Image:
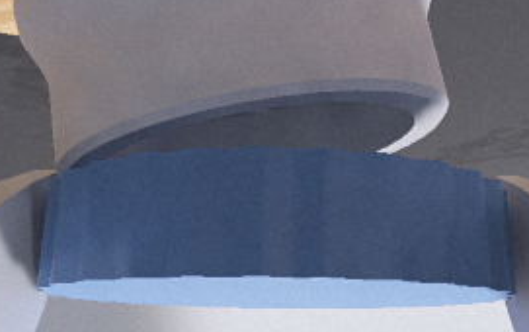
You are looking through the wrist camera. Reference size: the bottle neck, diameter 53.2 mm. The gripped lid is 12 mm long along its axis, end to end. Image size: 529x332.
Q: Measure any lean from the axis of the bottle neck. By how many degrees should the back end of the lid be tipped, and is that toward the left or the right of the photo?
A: 11°, toward the right.
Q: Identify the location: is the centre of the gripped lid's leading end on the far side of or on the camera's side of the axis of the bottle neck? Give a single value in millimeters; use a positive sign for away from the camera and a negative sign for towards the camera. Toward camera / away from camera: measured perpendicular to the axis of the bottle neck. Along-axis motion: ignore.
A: -0.6
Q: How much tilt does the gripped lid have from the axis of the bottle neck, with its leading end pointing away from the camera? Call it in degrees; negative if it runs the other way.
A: 1
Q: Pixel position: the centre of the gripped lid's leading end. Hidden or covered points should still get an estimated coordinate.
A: (277, 200)
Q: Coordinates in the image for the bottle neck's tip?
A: (258, 154)
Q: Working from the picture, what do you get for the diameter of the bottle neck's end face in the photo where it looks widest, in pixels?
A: 381 px
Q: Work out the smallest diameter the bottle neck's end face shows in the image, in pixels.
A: 88 px
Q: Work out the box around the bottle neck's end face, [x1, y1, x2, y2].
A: [66, 90, 441, 200]
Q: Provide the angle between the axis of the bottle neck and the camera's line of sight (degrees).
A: 77°
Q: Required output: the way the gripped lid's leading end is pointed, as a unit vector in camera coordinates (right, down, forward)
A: [0.01, -0.94, 0.35]
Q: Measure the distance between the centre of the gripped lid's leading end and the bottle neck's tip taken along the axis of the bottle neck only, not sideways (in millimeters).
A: 6.7 mm
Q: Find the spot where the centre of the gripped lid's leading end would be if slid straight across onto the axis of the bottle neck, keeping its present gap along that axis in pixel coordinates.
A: (266, 203)
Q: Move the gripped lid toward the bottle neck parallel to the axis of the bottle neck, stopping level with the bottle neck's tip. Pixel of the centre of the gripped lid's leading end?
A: (269, 151)
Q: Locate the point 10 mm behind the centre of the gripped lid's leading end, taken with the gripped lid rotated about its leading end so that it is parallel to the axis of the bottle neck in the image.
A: (291, 276)
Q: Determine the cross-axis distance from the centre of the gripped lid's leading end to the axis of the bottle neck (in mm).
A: 1.7 mm
